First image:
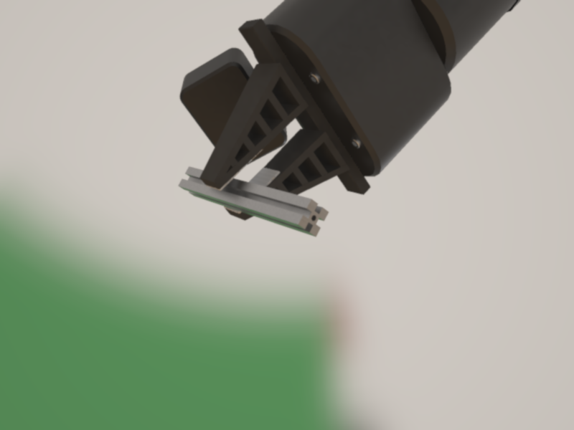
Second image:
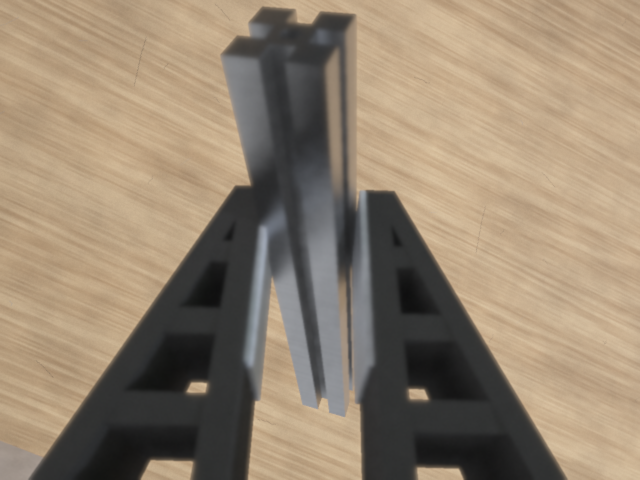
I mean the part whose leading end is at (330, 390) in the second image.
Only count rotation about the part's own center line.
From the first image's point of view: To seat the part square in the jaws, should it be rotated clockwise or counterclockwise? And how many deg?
clockwise, 17°
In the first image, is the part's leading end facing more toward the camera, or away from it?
toward
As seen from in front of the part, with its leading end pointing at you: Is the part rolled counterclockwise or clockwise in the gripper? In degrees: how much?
counterclockwise, 17°
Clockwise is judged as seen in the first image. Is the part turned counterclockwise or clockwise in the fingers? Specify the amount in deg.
counterclockwise, 17°
